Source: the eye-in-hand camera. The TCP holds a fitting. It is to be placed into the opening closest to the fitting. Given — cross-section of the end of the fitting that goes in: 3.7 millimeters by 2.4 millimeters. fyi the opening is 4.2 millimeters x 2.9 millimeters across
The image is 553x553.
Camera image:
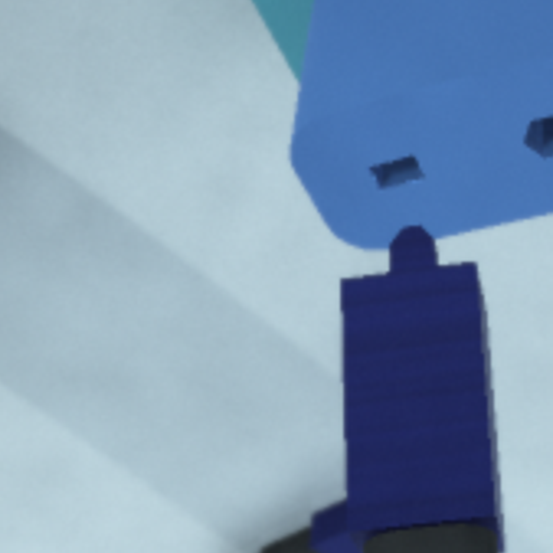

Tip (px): [412, 229]
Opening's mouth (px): [397, 173]
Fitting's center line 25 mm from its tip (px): [427, 502]
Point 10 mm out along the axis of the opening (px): [392, 249]
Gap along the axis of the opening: 11.0 mm
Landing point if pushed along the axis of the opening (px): [416, 145]

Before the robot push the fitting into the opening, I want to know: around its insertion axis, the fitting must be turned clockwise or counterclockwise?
Counterclockwise

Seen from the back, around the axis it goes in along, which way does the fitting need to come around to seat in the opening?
Counterclockwise

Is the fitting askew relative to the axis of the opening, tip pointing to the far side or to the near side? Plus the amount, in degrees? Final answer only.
Near side, 10°

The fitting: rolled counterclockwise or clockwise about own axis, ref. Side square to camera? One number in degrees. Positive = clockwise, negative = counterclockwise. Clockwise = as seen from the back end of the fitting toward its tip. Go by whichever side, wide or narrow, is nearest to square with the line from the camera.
-7

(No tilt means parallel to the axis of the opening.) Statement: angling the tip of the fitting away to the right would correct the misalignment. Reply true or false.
true

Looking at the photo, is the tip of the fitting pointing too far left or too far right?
It's pointing too far left.

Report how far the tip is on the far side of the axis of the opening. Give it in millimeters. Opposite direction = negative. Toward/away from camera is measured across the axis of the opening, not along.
-3.4
